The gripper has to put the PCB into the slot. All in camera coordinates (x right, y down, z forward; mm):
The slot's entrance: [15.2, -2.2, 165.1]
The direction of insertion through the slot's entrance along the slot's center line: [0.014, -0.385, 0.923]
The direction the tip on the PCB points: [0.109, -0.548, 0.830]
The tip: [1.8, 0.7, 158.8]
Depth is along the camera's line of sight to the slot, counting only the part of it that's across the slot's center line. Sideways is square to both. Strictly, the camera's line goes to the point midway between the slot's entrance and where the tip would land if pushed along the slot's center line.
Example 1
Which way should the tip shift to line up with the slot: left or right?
Right
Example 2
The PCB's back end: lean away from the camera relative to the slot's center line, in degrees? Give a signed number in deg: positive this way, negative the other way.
10
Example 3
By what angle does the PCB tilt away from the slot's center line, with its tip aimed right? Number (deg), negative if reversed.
7
